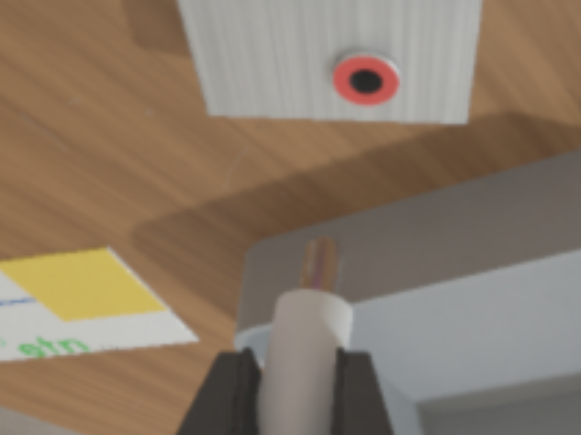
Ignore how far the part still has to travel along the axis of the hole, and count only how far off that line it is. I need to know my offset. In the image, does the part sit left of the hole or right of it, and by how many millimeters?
Left of it, 4.5 mm
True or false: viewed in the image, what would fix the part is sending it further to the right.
True
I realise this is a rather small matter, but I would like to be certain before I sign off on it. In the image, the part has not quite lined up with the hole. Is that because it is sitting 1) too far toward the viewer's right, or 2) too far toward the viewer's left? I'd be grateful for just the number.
2
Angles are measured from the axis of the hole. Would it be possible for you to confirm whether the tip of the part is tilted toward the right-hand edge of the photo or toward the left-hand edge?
It is tilted toward the right-hand edge.
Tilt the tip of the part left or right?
Left
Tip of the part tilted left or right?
Right
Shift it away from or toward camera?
Away
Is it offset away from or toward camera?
Toward
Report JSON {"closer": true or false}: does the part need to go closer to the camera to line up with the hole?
{"closer": false}
